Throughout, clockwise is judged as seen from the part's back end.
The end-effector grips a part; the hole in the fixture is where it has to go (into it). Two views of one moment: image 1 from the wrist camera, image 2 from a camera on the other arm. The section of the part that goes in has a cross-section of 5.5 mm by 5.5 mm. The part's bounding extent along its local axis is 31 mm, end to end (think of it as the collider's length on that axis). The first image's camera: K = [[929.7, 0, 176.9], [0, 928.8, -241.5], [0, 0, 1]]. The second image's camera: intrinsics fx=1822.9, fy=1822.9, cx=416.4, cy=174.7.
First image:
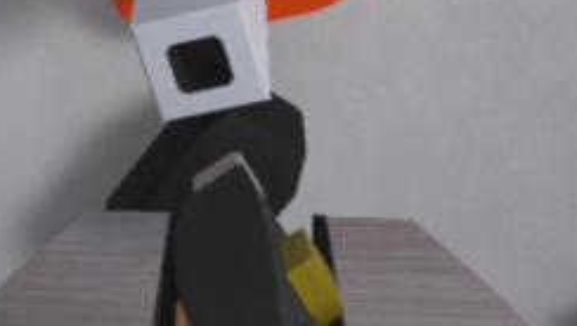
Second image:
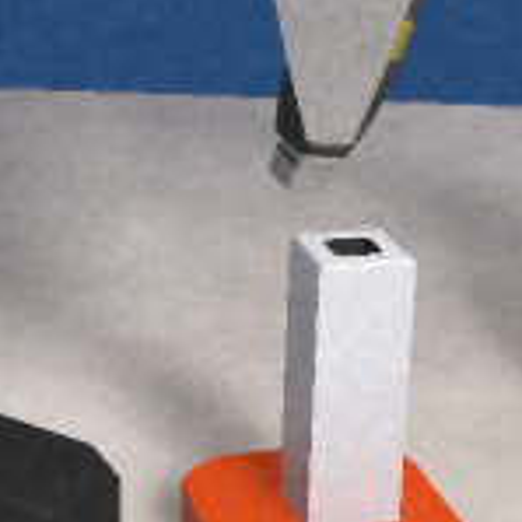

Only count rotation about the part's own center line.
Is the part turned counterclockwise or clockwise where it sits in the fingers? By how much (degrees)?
32 deg counterclockwise
